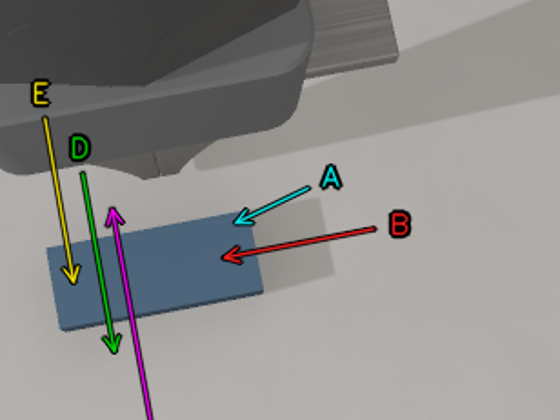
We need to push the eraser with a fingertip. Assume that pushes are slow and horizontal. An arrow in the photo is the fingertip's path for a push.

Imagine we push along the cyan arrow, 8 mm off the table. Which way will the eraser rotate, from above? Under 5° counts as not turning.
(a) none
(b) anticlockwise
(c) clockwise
a
